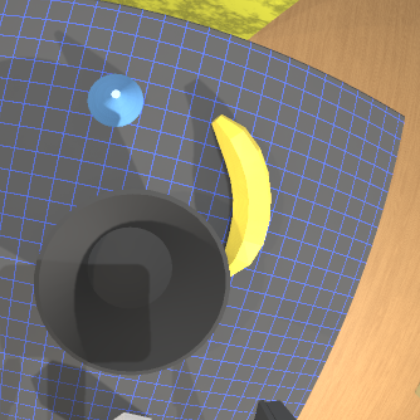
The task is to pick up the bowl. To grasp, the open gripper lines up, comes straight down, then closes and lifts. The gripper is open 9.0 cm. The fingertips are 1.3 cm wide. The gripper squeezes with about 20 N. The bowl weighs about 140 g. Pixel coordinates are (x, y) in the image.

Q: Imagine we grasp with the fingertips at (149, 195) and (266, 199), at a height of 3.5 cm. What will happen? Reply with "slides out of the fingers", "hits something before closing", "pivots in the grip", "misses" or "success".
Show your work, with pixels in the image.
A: Way in: a finger hits the bowl at (151, 190).
Answer: hits something before closing
